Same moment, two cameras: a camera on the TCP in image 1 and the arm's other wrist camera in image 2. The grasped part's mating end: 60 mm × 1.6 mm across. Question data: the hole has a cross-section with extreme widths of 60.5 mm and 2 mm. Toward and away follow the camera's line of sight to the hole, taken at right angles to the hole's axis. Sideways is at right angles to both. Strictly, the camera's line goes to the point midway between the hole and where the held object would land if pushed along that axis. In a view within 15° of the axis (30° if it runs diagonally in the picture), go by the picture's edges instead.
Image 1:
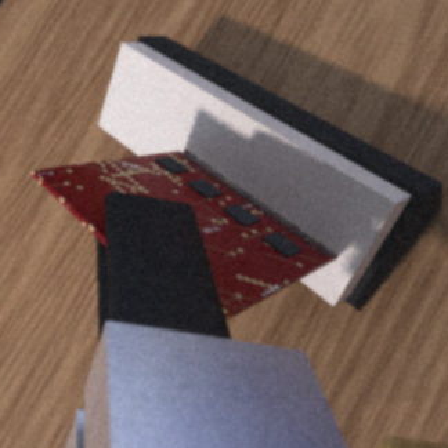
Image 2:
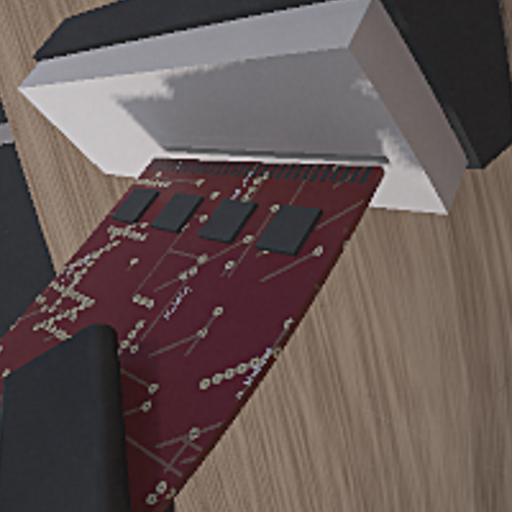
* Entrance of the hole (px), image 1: [250, 198]
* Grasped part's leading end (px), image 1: [247, 200]
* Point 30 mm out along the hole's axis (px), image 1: [191, 219]
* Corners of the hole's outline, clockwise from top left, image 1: [185, 149], [335, 254], [332, 260], [183, 154]
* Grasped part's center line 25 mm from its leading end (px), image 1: [202, 212]
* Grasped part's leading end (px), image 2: [250, 163]
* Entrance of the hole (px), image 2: [254, 155]
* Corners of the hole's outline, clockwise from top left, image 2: [161, 147], [382, 157], [387, 165], [166, 152]
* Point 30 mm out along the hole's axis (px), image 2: [168, 289]
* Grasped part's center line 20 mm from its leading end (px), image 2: [190, 246]
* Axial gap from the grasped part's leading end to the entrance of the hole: 2 mm
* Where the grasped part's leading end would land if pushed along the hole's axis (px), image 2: [255, 155]
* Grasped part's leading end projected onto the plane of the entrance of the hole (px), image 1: [251, 198]
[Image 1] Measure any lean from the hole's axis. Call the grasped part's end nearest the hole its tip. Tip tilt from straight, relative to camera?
5° away from the camera.
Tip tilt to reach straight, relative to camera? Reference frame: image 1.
5° toward the camera.
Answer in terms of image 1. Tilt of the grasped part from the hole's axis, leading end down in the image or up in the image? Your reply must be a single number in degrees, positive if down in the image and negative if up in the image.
2
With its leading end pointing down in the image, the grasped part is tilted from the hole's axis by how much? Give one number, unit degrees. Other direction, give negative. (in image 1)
2
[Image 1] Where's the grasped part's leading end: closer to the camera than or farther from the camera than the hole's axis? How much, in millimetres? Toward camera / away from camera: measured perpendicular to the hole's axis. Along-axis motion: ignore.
0 mm
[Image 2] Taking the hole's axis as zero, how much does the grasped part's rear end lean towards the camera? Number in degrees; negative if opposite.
4
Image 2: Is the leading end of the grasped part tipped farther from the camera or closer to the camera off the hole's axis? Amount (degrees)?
4° farther
